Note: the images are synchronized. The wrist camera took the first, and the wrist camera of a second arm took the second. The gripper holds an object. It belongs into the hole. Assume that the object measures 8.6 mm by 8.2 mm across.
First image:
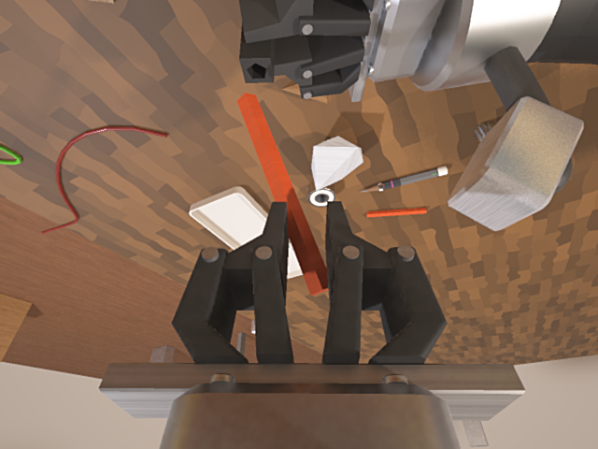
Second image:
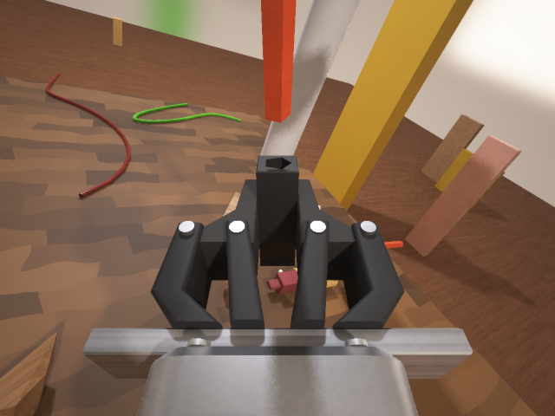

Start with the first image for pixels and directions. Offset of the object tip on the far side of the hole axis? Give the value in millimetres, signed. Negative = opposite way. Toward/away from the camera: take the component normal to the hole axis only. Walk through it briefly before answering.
The first image: tip at (246, 100), hole at (257, 71)
The second image: tip at (276, 114), hole at (277, 162)
Let g be the gap along the axis, d the offset away from the first image's camera, and s the offset to the right in the first image
s ≈ -3.8 mm
In the first image it looks 11.6 mm out along the axis: 0.71 g + 0.7 d + 0.01 s = 11.6
In the second image it looks -0.2 mm across the axis (right is positive): -0.98 d - 0.22 s = -0.2
Solving: g = 15.3 mm, d = 1.1 mm
Final answer: +1.1

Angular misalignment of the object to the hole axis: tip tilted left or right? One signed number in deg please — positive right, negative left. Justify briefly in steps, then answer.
Tip at (246, 100)
50 mm back along its center line: (285, 197)
If it were straight, that would be at (239, 206)
The difference has a component of 44.6 px right
At about 2.61 px/mm, that's 44.6 / 2.61 = 17.1 mm
Its back end leans asin(17.1 / 50) = 20° that way, so its tip points left
Final answer: -20

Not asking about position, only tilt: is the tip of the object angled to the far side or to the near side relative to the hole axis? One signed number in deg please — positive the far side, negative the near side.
+5

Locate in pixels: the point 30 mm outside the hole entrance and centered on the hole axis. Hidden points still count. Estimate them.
(254, 127)

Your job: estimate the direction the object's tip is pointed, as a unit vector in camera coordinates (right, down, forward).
[-0.35, -0.88, 0.31]

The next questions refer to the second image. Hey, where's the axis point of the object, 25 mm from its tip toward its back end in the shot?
(276, 30)

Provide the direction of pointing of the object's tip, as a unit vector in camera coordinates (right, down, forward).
[0.00, 0.58, 0.82]

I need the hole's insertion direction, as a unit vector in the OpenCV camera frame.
[0.00, 0.83, 0.56]

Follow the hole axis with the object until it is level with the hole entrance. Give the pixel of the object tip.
(276, 158)

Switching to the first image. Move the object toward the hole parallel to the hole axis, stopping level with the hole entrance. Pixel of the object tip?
(248, 72)

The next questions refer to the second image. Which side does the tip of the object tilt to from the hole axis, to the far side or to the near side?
Far side

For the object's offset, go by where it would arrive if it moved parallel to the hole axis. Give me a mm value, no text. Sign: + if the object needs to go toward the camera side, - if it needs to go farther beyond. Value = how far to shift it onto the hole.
3.9

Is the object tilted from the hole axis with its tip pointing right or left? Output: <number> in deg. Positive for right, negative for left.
0
